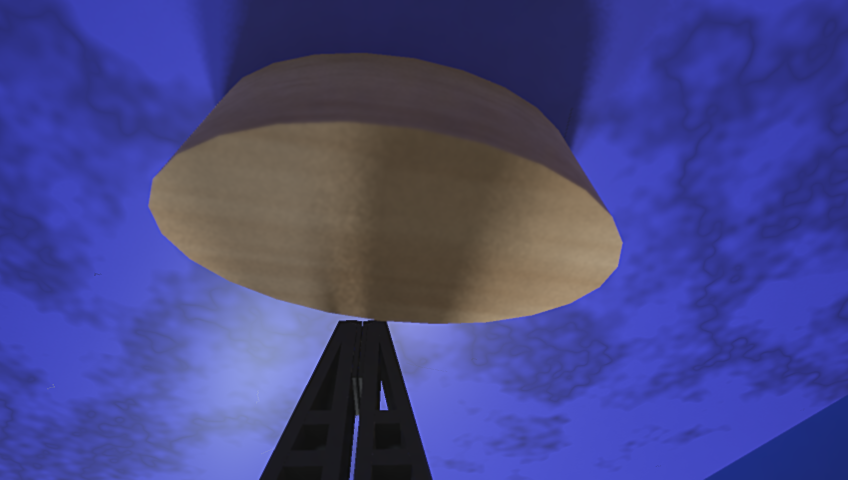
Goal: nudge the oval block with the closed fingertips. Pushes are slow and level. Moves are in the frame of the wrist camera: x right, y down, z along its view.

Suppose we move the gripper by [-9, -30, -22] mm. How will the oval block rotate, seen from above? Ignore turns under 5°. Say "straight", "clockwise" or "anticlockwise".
clockwise
